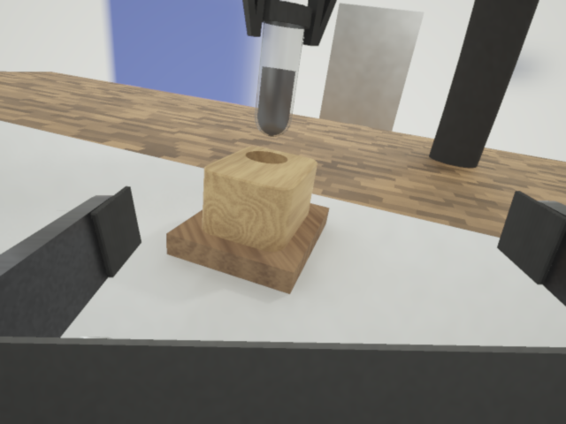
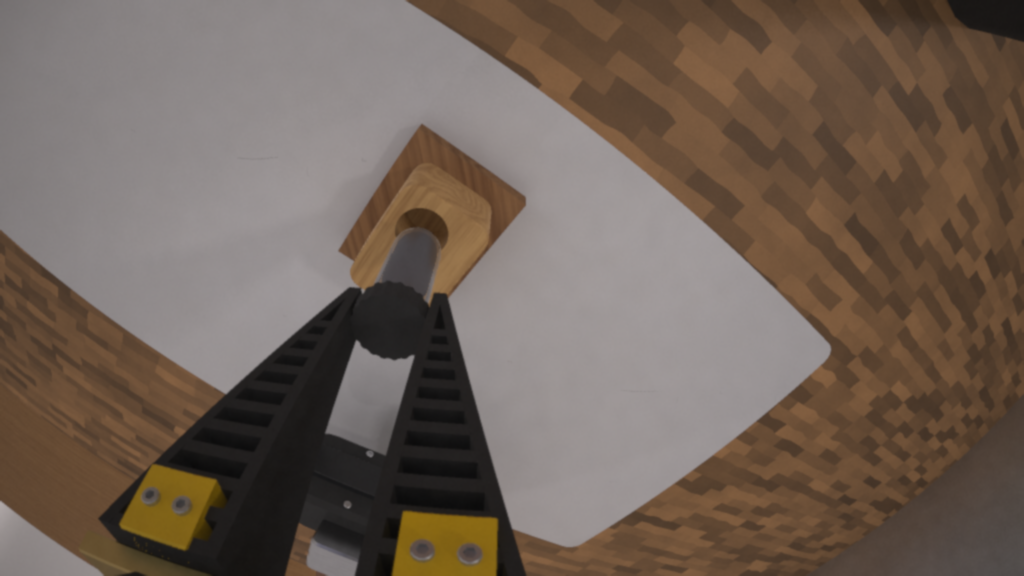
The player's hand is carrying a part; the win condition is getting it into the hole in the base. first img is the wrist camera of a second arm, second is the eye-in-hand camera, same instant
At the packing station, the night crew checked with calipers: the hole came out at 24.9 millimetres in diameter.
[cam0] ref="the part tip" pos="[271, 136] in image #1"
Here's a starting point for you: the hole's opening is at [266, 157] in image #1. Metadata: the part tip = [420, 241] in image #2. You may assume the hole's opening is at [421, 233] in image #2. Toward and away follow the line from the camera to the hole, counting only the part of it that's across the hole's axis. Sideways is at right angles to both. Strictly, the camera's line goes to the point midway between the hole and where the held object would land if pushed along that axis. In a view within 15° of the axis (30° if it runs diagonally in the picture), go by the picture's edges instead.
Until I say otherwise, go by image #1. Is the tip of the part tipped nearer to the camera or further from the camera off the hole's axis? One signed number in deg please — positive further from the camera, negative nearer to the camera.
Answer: 0
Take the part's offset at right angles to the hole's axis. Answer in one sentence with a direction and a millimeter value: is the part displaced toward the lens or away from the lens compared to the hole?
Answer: It is displaced 2 mm away from the lens.
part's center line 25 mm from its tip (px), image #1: [276, 90]
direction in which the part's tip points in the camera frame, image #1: [-0.13, 0.90, 0.41]
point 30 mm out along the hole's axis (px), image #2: [409, 264]
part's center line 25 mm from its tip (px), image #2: [409, 269]
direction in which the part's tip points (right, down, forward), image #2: [0.00, -0.51, 0.86]
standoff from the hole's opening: 12 mm
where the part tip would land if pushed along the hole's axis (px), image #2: [424, 230]
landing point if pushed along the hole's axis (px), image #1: [268, 156]
